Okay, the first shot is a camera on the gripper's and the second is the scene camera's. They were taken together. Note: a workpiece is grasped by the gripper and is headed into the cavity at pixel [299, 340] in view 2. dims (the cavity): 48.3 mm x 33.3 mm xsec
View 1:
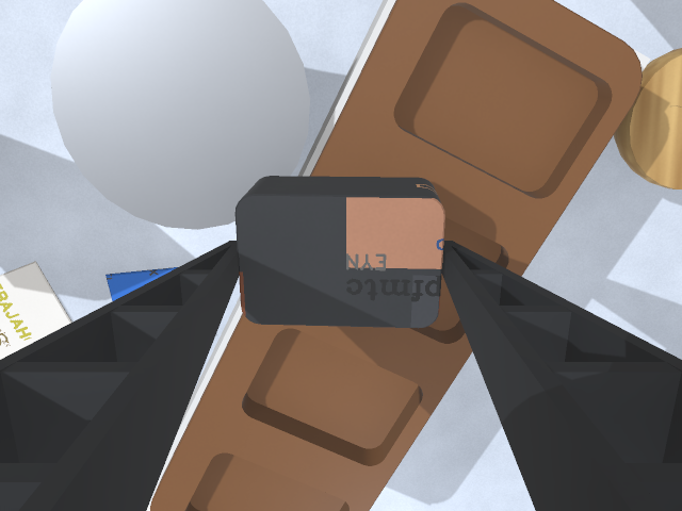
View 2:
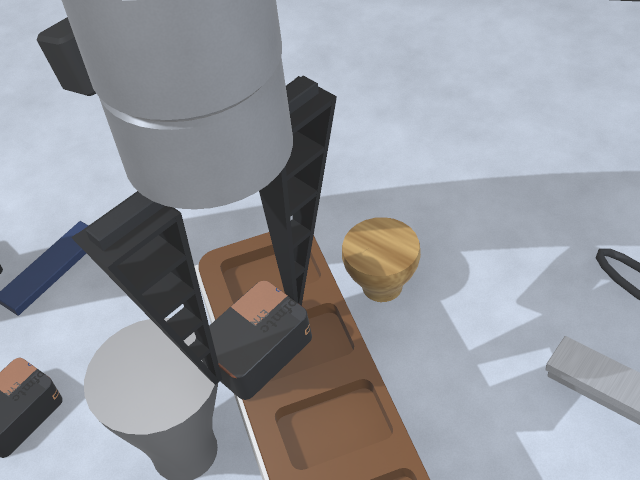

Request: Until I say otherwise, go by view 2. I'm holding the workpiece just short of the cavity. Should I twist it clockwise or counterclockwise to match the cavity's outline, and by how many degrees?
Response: Clockwise, 27 degrees.
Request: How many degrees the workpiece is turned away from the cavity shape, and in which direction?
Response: 27° counterclockwise
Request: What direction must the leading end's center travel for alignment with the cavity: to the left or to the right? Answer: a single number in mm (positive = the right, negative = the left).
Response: 20
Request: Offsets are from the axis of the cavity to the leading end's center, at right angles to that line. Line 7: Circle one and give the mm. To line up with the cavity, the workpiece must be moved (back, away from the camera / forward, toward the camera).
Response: Back, away from the camera, 3 mm
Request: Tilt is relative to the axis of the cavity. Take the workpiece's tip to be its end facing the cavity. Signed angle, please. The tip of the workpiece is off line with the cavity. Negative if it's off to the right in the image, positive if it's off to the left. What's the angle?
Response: -2°
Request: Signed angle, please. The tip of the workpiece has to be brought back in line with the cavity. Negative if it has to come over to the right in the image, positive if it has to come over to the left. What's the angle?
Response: 2°
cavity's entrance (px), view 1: [409, 266]
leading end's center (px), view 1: [343, 236]
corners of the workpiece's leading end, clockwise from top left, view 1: [252, 175], [436, 177], [430, 294], [258, 291]
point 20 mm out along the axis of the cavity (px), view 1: [418, 294]
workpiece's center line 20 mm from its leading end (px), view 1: [339, 262]
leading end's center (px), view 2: [258, 350]
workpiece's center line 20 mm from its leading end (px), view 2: [251, 328]
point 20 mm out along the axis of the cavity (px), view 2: [295, 317]
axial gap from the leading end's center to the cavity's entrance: 3 mm
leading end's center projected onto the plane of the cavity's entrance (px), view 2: [259, 354]
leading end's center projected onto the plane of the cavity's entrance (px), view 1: [343, 233]
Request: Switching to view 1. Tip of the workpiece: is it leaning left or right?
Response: Right.
